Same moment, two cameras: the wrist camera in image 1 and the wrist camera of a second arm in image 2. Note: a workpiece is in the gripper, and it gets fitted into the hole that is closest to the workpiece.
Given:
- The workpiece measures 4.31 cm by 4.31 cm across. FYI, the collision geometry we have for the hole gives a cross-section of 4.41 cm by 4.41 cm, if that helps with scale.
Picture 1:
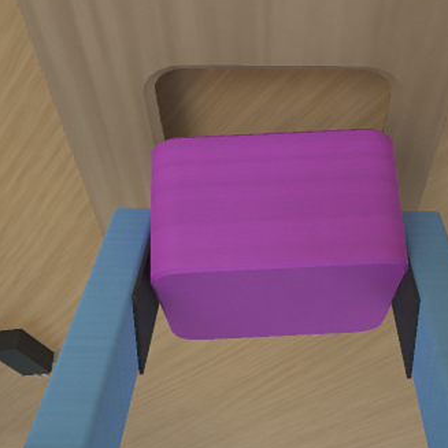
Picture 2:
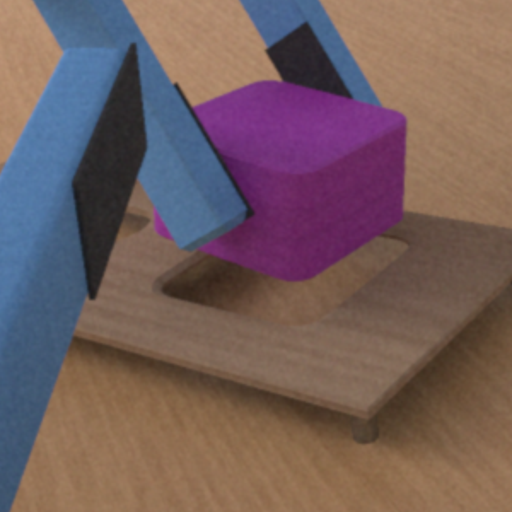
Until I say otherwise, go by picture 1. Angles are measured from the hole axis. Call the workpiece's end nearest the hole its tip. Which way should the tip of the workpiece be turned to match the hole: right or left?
Right
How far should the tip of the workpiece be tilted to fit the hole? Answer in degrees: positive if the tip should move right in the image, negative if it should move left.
+4°
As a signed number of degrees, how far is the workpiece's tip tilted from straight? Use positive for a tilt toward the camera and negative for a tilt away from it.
+7°
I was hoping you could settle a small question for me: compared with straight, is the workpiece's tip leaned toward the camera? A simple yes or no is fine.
Yes
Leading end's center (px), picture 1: [271, 185]
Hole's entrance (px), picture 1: [272, 145]
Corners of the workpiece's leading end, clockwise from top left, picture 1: [151, 138], [392, 127], [365, 221], [177, 230]
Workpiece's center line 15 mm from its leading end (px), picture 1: [275, 256]
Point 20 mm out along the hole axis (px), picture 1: [271, 231]
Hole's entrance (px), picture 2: [286, 261]
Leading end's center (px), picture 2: [280, 223]
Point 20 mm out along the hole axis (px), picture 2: [274, 180]
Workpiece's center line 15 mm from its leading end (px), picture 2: [281, 162]
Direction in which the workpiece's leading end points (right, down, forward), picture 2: [-0.03, 0.95, 0.31]
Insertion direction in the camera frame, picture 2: [0.11, 0.95, 0.30]
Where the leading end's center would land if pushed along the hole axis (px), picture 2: [286, 261]
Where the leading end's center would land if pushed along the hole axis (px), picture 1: [272, 146]
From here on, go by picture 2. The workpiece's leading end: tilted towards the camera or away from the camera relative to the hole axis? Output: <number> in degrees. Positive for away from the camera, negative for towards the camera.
2
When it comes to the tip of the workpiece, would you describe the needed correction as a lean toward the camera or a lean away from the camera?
Toward
